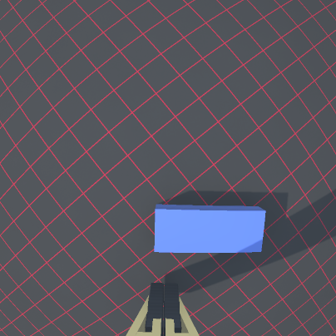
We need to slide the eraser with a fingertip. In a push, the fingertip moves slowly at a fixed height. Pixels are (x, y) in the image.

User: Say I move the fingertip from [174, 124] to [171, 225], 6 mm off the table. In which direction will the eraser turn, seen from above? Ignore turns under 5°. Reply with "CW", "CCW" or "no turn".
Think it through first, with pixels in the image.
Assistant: In the image, it goes mostly down.
The center of mass is at [209, 228].
The push's line passes left of the center of mass.
Pushing down, left of the center of mass, turns it counterclockwise.
Answer: CCW
